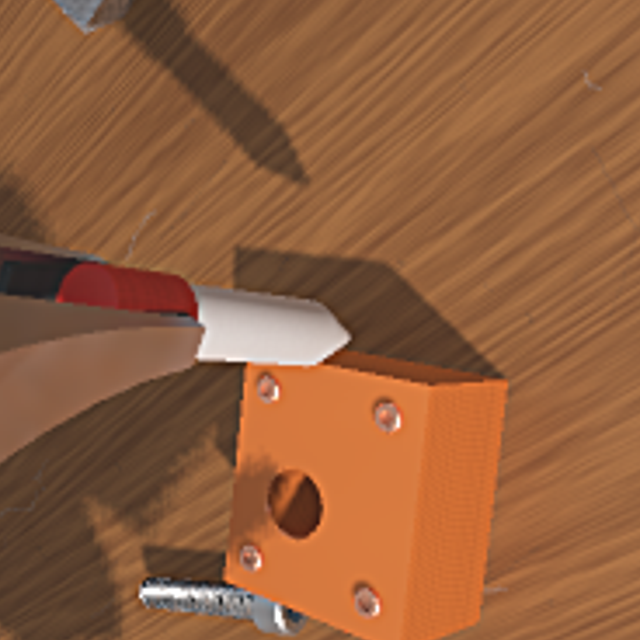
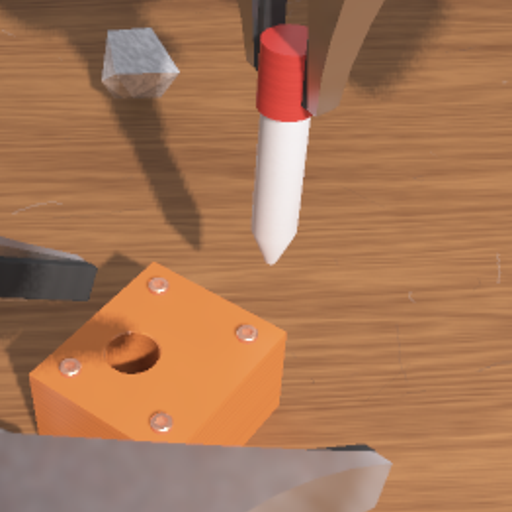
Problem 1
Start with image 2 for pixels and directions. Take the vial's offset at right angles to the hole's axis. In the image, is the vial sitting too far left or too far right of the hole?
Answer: Right
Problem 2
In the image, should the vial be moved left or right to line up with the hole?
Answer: Left
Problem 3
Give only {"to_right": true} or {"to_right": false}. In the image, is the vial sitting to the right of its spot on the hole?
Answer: {"to_right": true}
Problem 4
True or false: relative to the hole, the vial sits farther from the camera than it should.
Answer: True
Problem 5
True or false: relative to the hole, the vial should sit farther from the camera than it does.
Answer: False
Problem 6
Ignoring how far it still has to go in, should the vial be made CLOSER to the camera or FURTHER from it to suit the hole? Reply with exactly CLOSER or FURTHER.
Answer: CLOSER
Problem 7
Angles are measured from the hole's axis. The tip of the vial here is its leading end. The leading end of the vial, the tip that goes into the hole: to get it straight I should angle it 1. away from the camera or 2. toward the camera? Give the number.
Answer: 1
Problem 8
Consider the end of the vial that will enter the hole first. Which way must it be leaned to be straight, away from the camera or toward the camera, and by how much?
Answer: Away from the camera, 4°
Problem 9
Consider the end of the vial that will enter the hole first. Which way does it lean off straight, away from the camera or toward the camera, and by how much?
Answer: Toward the camera, 4°
